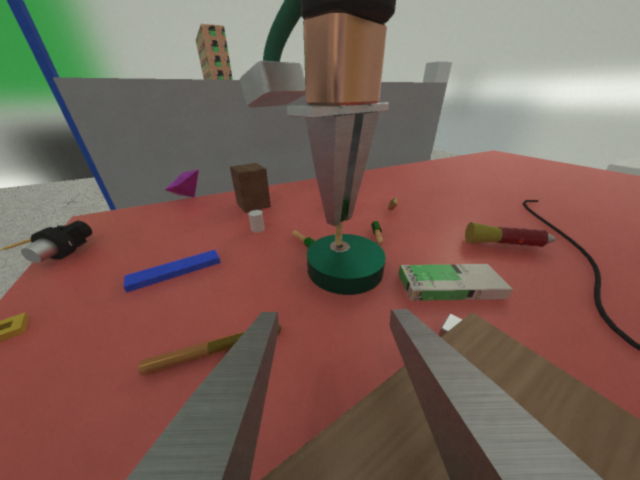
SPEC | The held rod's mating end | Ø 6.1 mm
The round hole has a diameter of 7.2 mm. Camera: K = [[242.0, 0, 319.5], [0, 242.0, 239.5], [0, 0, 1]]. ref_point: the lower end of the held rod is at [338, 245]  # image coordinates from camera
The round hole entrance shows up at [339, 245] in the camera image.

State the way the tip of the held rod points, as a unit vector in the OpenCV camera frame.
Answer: [0.01, 0.86, 0.52]

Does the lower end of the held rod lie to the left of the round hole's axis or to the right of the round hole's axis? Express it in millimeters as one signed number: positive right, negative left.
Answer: -1.3

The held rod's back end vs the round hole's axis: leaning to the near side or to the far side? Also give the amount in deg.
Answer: 0°

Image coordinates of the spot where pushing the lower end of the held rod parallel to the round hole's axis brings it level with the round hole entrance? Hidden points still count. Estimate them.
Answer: [338, 246]

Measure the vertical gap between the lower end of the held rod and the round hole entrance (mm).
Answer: 1.4 mm

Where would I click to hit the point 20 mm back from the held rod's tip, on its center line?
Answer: [339, 227]

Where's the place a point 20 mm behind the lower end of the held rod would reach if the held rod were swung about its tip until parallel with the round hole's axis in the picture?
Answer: [339, 227]

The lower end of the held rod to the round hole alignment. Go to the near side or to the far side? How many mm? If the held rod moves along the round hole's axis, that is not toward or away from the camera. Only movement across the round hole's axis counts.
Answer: Far side, 0.7 mm
